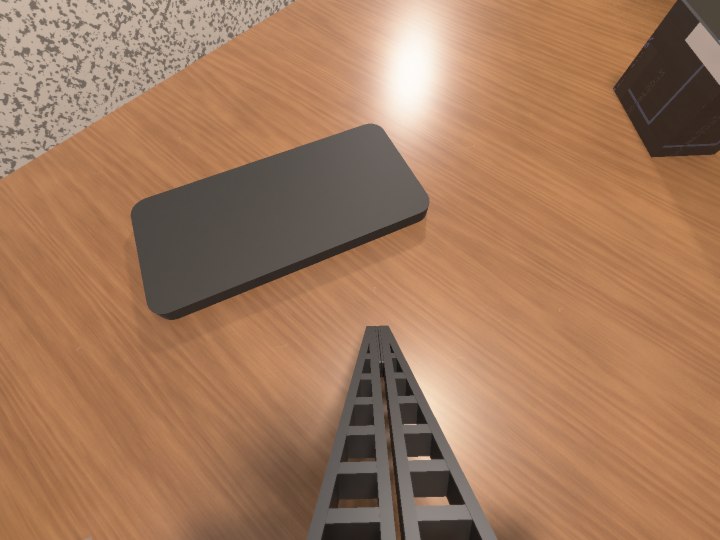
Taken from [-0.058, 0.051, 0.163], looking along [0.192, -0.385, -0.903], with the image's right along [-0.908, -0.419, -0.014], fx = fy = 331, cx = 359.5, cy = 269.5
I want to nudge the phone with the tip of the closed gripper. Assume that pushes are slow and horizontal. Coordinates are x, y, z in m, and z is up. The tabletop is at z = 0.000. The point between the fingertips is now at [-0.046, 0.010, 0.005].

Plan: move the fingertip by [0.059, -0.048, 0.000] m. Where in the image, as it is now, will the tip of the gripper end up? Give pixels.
[316, 215]

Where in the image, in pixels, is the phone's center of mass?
[282, 210]

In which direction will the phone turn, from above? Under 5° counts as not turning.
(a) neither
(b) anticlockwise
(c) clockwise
b
